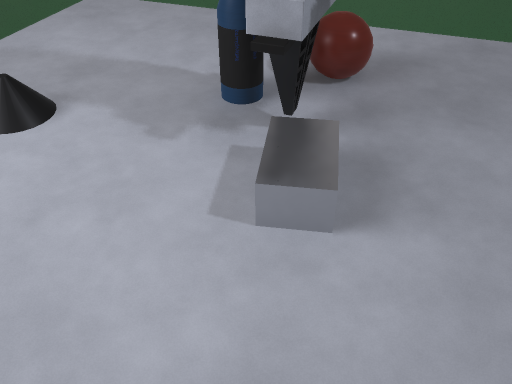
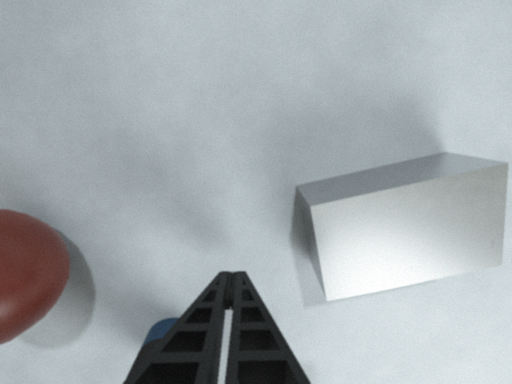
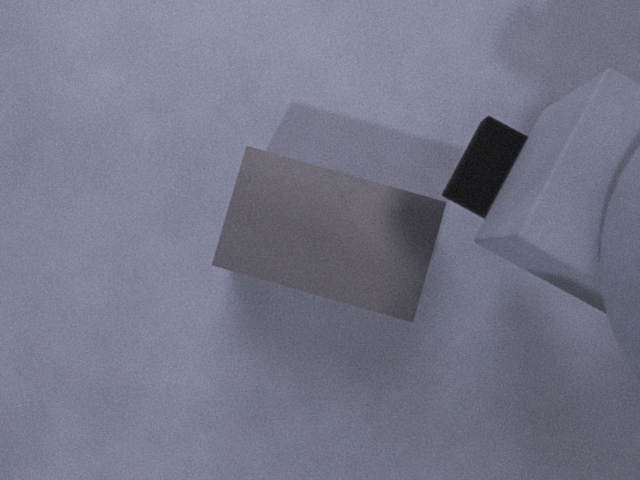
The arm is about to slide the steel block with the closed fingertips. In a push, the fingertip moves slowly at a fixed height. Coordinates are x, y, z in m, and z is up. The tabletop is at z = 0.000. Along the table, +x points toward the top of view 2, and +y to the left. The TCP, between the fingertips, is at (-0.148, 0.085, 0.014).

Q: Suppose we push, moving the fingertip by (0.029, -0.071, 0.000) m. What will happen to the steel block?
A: It slides along with almost no turn.

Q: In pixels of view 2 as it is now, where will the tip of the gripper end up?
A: (371, 225)

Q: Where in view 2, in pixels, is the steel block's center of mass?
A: (389, 221)

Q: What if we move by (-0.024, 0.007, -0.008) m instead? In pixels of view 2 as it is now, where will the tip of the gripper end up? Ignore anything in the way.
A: (223, 303)

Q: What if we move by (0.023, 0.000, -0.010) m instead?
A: (233, 228)
